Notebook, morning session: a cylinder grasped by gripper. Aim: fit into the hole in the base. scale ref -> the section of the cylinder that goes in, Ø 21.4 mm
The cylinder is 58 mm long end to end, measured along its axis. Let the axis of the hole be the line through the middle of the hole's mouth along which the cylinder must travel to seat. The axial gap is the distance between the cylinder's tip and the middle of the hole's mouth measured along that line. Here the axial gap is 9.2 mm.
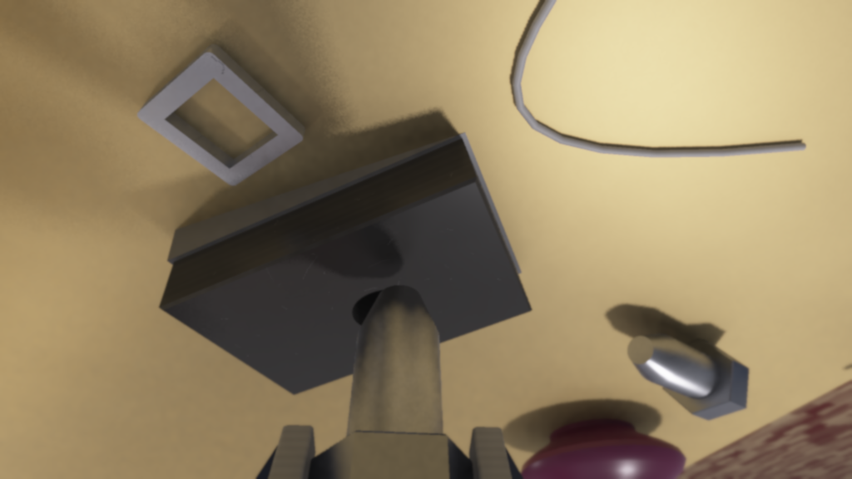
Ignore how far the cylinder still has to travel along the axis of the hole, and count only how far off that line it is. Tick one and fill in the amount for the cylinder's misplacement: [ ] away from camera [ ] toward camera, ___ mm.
Toward camera, 17.6 mm

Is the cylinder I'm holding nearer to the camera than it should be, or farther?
It's nearer than it should be.

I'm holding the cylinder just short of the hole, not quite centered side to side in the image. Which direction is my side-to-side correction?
Leftward.
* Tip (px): [399, 298]
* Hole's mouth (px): [386, 310]
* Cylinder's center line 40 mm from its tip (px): [394, 445]
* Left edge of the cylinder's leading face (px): [378, 298]
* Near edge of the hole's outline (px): [383, 289]
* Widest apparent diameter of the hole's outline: 68 px
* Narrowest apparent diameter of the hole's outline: 40 px
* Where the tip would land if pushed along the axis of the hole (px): [396, 273]
